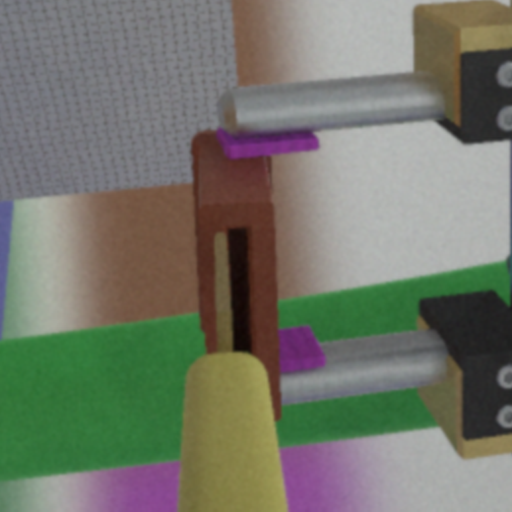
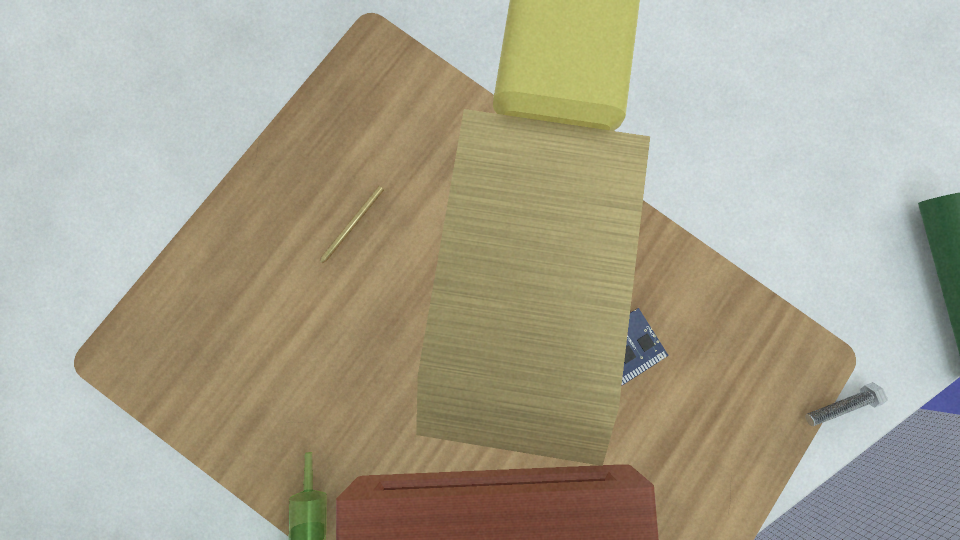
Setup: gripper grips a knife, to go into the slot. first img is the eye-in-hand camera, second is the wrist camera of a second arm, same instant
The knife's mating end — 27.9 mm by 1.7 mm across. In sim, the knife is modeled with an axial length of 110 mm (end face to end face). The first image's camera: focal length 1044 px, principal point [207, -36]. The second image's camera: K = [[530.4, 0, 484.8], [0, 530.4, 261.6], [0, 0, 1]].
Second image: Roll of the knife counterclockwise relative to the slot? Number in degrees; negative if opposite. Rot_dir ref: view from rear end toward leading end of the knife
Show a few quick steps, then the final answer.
Across its leading end, its midline runs from [418, 434] to [600, 464]
Matched to the slot, that would run from [418, 434] to [600, 464]
So it's rolled about 0°
Answer: 0
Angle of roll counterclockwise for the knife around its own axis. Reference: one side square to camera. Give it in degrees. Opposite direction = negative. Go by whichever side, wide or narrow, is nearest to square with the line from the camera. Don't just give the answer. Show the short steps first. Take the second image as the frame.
Across its leading end, its midline runs from [418, 434] to [600, 464]
Square to the camera, that would run from [419, 433] to [601, 466]
So it's rolled about 4° counterclockwise
Answer: 4
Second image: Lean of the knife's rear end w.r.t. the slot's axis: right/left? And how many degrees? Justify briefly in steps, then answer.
Leading end at [508, 449]
50 mm back along its center line: [558, 108]
If it were straight, that would be at [492, 104]
The difference has a component of 65.6 px right
At about 6.63 px/mm, that's 65.6 / 6.63 = 9.9 mm
Its rear end leans asin(9.9 / 50) = 11° that way, so its leading end points left
Answer: right, 11 deg
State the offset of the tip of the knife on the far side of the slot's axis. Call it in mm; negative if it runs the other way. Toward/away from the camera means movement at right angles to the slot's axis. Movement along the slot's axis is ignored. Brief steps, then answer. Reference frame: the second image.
The second image: leading end at [508, 449], slot at [494, 480]
The first image: leading end at [223, 313], slot at [241, 314]
Let g be the gap along the axis, d the offset away from the second image's camera, and s the offset to the right in the second image
s ≈ 2.1 mm
In the second image it looks 3.8 mm out along the axis: 0.97 g + 0.24 d = 3.8
In the first image it looks -2.7 mm across the axis (right is positive): -1.0 d + 0.05 s = -2.7
Solving: g = 3.2 mm, d = 2.8 mm
Answer: 2.8
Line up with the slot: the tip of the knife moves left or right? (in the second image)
left
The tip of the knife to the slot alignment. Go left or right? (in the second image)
left
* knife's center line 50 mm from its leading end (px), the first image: [229, 443]
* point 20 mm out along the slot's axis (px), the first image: [246, 382]
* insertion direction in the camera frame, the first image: [-0.01, -0.16, 0.99]
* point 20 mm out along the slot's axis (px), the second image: [487, 326]
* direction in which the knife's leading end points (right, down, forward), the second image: [-0.16, 0.98, -0.15]
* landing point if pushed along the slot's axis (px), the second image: [510, 474]
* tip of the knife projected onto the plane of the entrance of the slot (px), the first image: [223, 303]
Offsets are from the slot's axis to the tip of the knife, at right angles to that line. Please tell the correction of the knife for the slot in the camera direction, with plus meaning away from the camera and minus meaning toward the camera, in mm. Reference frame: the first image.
+2.2 mm
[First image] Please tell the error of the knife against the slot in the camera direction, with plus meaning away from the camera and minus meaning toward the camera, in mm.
-2.2 mm
